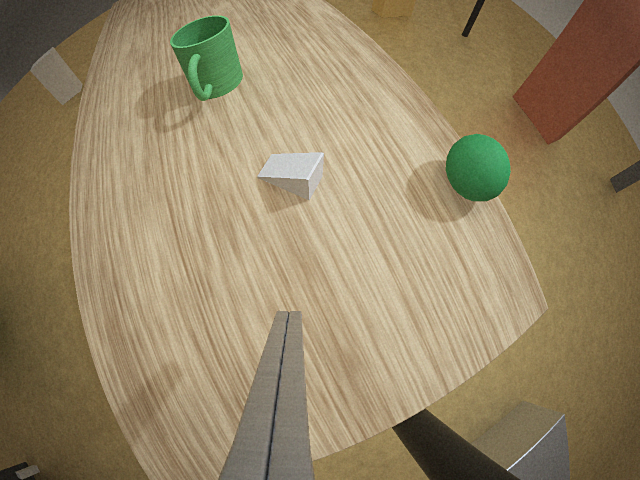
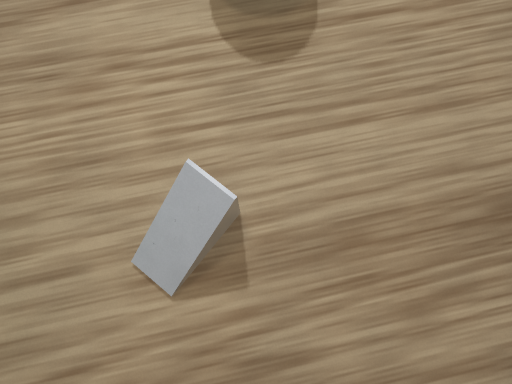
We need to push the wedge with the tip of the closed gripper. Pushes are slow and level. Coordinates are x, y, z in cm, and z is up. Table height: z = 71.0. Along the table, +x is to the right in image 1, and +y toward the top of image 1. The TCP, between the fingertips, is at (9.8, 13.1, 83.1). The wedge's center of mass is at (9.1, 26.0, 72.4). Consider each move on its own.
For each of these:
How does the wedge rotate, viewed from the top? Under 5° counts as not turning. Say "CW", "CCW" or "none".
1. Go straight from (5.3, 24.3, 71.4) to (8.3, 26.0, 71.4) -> CW
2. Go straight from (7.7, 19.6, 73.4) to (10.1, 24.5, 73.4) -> CCW
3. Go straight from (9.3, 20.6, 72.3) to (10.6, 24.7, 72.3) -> CCW
